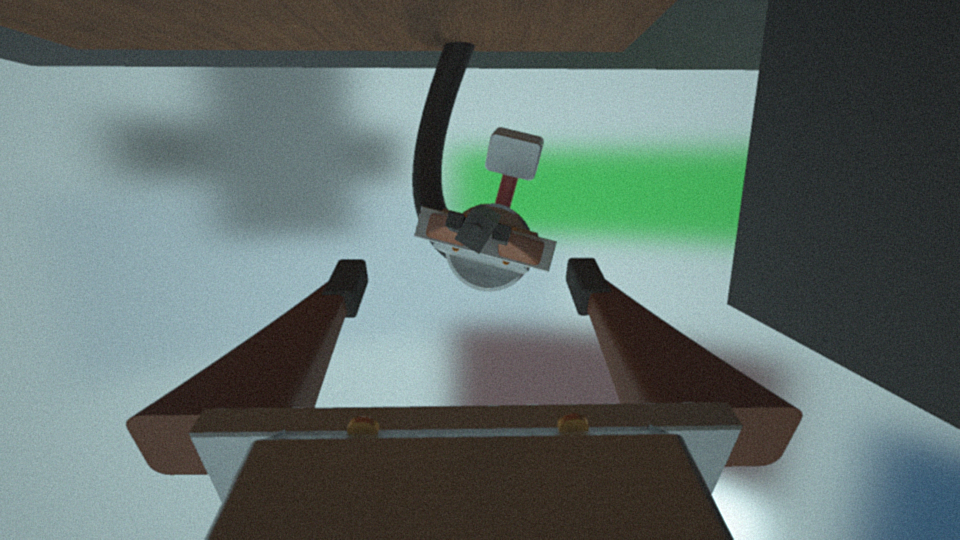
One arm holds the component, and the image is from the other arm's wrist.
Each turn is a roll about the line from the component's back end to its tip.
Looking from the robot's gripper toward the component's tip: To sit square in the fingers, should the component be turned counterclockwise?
No

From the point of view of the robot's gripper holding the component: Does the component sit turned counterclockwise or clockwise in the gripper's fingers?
Counterclockwise

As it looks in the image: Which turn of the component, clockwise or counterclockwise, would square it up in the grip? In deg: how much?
Counterclockwise, 17°
